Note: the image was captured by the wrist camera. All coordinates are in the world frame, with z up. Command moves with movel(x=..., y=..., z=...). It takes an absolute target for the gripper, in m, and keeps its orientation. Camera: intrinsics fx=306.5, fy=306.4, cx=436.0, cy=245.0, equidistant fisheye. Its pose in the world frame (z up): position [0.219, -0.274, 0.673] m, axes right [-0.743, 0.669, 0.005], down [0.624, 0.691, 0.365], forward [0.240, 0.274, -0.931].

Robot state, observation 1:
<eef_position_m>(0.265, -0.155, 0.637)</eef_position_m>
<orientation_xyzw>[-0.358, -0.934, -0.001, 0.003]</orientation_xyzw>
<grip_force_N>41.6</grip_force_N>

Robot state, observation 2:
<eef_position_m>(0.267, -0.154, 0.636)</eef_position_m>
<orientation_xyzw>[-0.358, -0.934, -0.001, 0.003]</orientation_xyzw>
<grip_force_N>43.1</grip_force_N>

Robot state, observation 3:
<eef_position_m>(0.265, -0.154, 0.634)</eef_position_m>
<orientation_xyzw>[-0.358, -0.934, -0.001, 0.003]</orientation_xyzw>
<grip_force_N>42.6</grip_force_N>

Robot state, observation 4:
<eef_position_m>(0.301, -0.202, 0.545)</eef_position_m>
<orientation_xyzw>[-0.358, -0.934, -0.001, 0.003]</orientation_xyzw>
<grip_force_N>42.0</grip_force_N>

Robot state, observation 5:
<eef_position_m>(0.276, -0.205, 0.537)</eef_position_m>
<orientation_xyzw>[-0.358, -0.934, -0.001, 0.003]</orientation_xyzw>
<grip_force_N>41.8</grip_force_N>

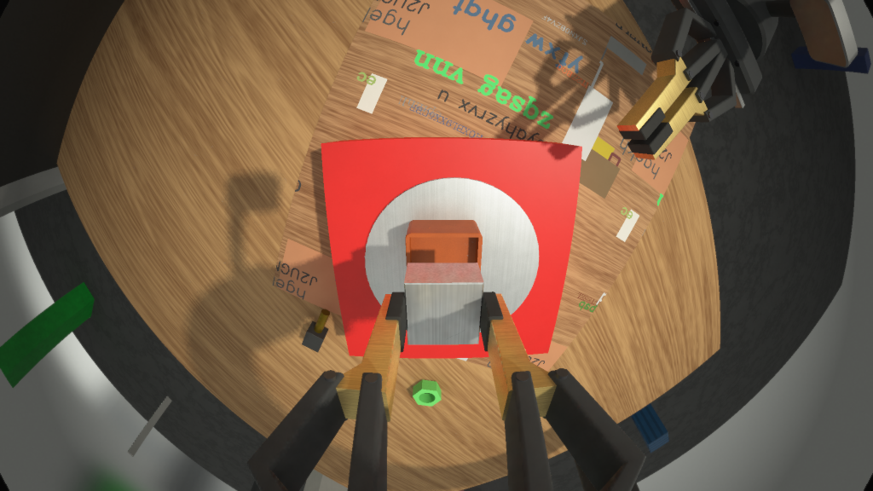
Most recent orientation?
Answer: [-0.358, -0.934, -0.001, 0.003]

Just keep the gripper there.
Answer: movel(x=0.276, y=-0.205, z=0.537)
